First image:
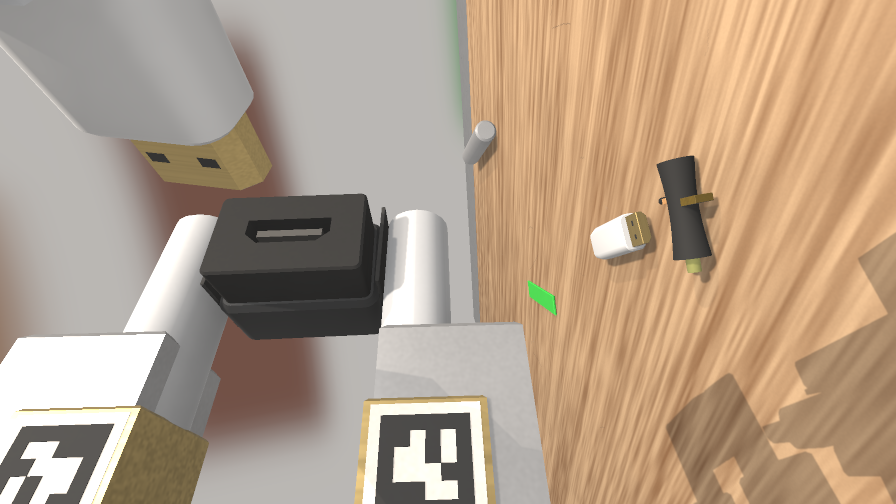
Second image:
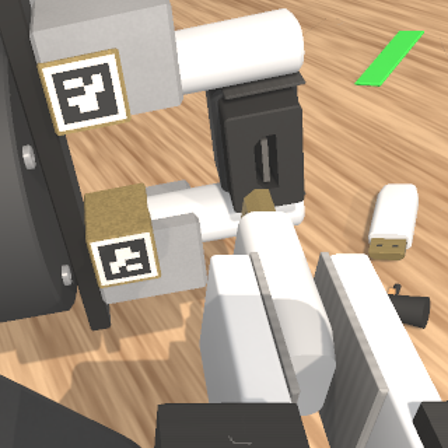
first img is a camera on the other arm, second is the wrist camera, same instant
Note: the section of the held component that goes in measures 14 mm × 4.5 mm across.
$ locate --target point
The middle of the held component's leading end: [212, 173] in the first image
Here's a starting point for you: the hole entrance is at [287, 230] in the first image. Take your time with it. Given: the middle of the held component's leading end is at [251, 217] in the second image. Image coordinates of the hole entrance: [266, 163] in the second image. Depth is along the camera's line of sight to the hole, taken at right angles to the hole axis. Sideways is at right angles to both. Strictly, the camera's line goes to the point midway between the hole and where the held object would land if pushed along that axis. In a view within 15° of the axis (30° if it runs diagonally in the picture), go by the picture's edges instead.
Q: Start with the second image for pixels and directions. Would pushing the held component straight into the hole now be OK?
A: No. Turn the held component 12° anticlockwise, as seen from its tail end. Move the held component 6 mm to the right and 3 mm away from the viewer. Then slide it straight in.

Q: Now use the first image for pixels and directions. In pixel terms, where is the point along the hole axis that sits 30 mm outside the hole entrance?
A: [202, 65]

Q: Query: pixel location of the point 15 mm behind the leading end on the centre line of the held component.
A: [132, 56]

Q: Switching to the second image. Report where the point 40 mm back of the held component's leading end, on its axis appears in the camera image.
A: [297, 372]

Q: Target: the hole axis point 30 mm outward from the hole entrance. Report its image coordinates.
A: [298, 249]

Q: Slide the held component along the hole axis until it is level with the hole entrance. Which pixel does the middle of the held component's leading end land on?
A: [235, 163]

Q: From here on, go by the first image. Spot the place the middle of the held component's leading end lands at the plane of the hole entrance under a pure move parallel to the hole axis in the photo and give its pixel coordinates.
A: [270, 263]
